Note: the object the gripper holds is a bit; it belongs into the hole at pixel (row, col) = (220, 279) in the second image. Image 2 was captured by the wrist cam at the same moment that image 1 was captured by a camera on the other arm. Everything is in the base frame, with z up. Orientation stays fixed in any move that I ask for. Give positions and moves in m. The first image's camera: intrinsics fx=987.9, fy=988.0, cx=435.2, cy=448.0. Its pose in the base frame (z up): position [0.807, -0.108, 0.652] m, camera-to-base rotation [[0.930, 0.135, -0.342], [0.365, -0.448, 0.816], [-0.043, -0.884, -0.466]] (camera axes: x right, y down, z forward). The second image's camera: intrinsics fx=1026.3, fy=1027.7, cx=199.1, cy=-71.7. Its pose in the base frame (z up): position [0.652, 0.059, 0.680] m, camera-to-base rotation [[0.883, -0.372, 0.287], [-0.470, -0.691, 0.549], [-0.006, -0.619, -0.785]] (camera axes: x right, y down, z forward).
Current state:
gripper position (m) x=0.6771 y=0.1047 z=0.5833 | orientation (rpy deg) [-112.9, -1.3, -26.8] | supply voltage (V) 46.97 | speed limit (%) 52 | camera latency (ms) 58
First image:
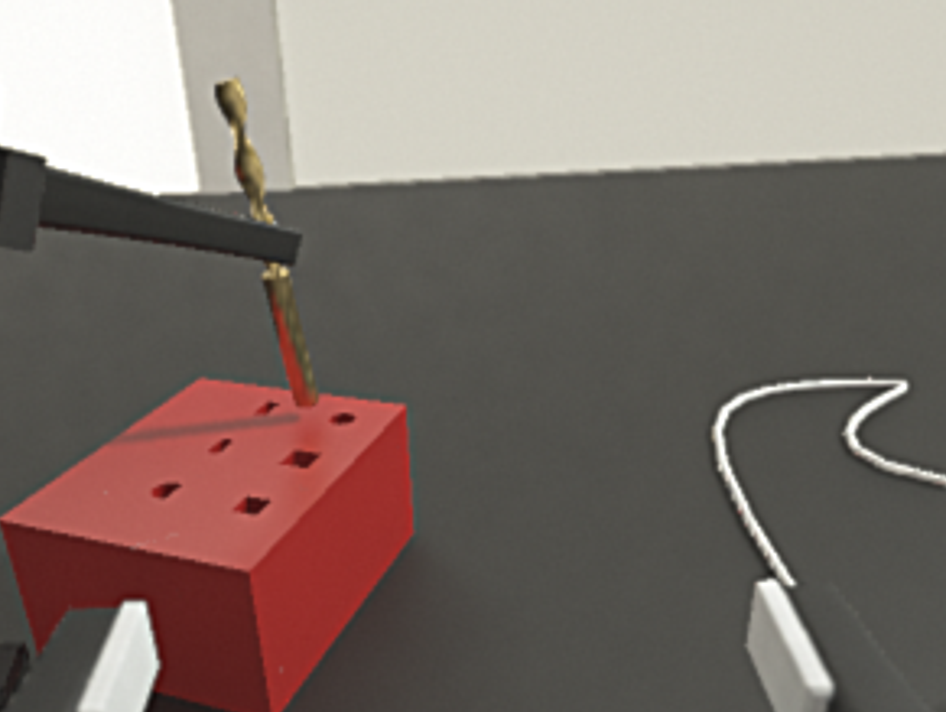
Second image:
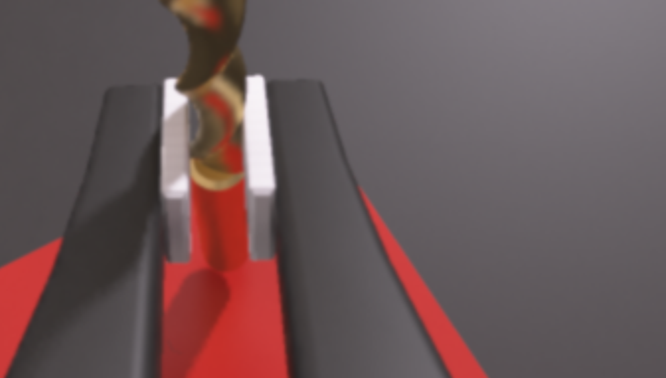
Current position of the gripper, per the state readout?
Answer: x=0.6771 y=0.1047 z=0.5833
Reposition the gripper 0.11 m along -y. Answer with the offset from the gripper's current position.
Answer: x=0.0000 y=-0.1100 z=0.0000
